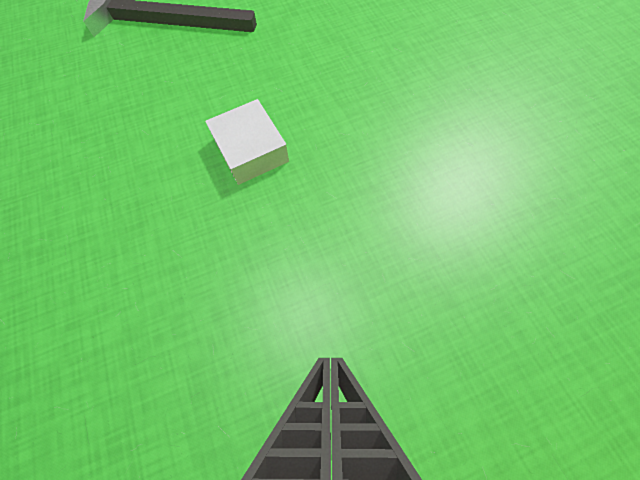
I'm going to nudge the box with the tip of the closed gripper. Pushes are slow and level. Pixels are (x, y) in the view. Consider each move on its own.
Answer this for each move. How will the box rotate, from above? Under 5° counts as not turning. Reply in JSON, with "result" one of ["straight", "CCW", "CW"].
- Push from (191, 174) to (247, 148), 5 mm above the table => {"result": "straight"}
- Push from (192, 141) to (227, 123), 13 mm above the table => {"result": "CW"}
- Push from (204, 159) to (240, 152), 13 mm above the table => {"result": "CCW"}
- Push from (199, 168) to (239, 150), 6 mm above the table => {"result": "straight"}
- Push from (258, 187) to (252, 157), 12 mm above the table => {"result": "straight"}
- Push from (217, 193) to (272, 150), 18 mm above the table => {"result": "CCW"}
